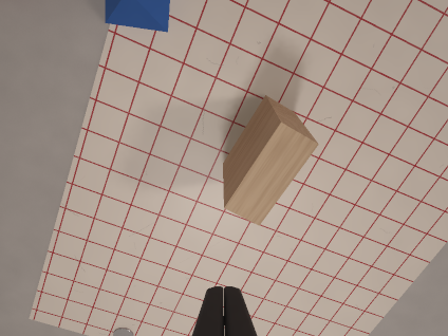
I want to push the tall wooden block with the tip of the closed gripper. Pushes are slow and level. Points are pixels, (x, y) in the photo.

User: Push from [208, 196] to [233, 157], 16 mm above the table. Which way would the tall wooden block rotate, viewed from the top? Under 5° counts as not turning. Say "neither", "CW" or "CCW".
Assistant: CW

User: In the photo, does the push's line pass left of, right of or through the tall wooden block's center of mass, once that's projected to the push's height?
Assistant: Left of it

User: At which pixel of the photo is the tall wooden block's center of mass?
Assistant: [262, 155]

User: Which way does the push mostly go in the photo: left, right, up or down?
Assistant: up
